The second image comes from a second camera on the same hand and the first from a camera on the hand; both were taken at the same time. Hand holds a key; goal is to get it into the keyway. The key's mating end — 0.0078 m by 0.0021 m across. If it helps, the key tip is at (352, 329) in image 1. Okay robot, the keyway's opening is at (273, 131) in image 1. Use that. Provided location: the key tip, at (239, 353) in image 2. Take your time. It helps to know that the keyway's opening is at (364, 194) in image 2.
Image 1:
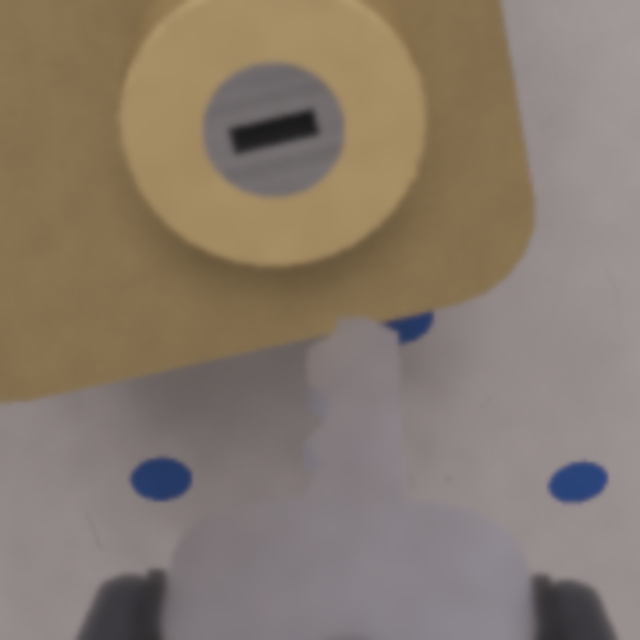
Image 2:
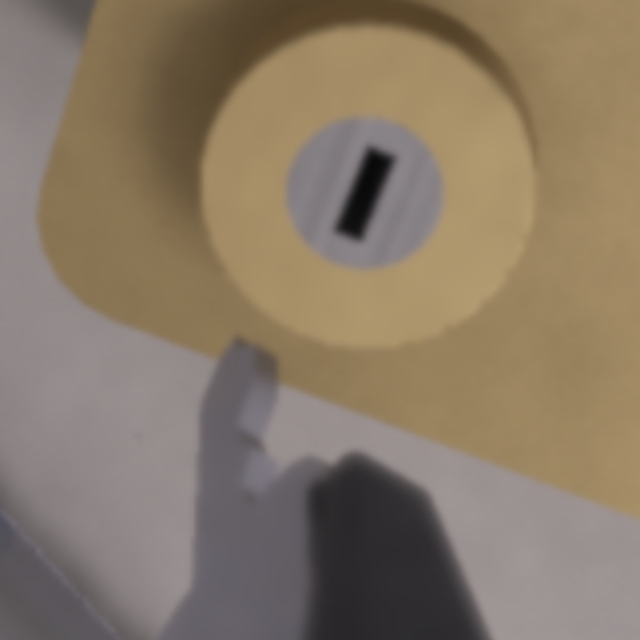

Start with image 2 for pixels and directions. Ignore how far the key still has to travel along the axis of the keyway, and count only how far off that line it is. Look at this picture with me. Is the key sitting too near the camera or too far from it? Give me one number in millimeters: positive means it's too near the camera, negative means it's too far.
-3.9 mm
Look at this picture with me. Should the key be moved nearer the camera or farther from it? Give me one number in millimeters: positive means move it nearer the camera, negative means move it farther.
+3.9 mm
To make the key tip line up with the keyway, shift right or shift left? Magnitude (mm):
Right, 6.8 mm
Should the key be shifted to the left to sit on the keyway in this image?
No
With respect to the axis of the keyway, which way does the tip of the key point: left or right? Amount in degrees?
Left, 7 degrees
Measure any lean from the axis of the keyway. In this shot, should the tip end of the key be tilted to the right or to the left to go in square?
It should be tilted to the right.
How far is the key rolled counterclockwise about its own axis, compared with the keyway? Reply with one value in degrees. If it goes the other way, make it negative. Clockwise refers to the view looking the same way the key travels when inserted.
-13
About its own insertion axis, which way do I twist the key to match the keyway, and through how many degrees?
Counterclockwise, through 13 degrees.
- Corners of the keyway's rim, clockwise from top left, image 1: (226, 127), (313, 107), (320, 135), (234, 155)
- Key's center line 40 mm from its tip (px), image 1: (348, 582)
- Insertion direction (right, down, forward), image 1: [-0.05, -0.65, 0.76]
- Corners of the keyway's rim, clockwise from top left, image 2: (366, 143), (398, 156), (362, 243), (331, 231)
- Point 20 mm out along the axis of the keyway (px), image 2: (345, 286)
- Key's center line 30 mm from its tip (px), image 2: (237, 552)
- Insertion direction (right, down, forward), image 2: [0.13, -0.57, 0.81]
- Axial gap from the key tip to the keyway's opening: 28.2 mm
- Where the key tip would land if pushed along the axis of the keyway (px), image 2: (279, 216)
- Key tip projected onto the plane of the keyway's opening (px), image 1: (336, 178)
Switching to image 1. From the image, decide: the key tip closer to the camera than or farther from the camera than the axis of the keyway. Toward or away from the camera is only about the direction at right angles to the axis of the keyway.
Farther
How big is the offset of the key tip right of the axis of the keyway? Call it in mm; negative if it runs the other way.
5.6
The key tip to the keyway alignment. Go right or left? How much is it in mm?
Left, 5.6 mm
